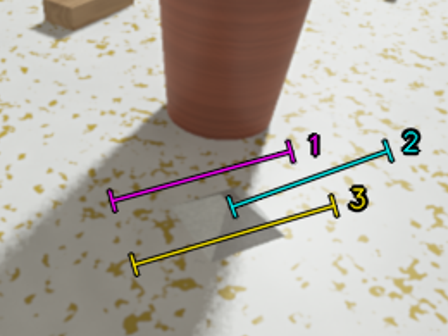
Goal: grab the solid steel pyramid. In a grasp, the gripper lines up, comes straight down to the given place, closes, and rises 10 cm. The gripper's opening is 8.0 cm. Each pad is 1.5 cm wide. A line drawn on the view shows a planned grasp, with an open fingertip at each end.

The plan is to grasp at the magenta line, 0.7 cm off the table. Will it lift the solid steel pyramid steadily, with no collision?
No
